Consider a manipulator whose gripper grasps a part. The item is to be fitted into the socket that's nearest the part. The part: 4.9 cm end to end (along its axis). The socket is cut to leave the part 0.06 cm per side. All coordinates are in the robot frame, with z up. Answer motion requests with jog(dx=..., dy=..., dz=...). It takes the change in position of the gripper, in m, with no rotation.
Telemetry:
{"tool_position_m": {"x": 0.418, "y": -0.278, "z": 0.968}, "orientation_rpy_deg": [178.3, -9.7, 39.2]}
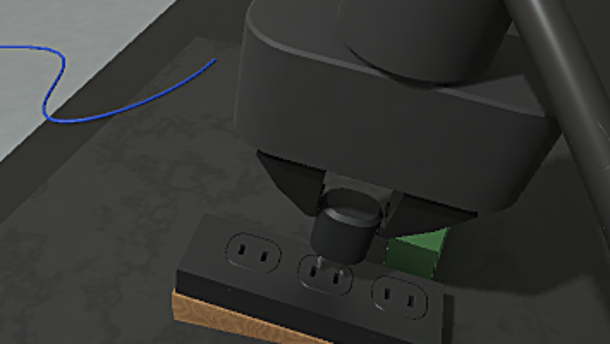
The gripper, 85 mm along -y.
jog(dx=0.000, dy=-0.085, dz=0.000)
